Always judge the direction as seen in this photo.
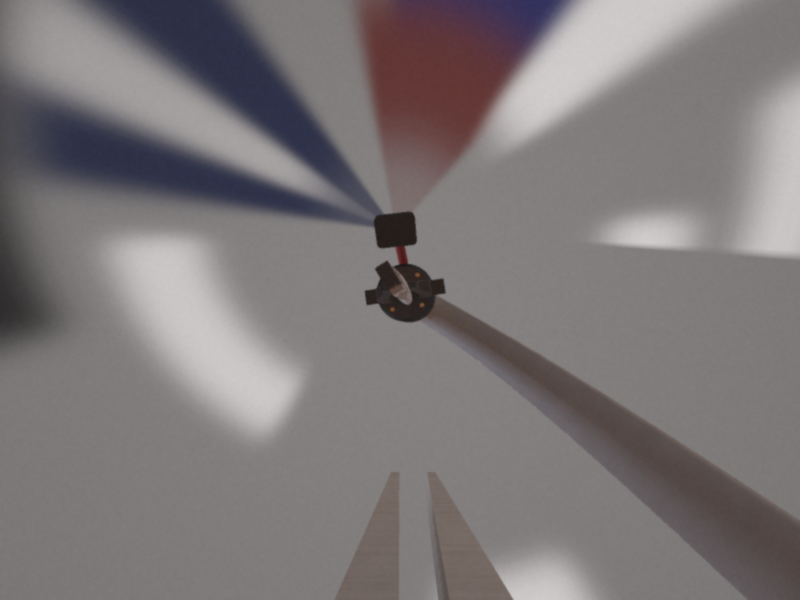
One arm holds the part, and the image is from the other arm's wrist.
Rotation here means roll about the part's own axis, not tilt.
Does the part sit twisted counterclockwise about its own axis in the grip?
yes
